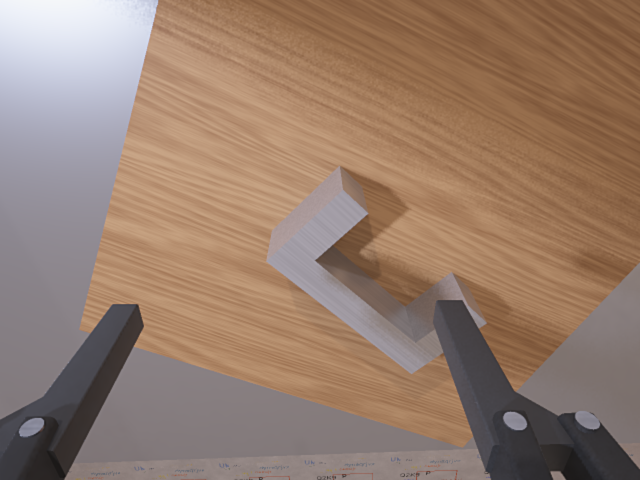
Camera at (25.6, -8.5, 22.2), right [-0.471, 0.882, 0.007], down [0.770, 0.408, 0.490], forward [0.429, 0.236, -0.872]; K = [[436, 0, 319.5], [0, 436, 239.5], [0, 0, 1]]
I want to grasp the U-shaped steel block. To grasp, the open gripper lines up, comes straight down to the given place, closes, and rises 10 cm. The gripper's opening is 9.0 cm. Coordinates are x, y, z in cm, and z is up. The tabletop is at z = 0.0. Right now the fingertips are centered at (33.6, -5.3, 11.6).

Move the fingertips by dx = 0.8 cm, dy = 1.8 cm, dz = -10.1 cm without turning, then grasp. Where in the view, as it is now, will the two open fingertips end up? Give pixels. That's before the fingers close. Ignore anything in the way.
(237, 216) and (408, 214)

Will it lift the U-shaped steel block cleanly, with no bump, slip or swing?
No.

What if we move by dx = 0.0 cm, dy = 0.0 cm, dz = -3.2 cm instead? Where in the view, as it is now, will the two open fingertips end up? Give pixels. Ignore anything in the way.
(171, 260) and (414, 257)

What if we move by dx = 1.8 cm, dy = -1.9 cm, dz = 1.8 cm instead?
(33, 379) and (356, 375)

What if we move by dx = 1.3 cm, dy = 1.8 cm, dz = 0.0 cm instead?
(182, 362) and (455, 359)
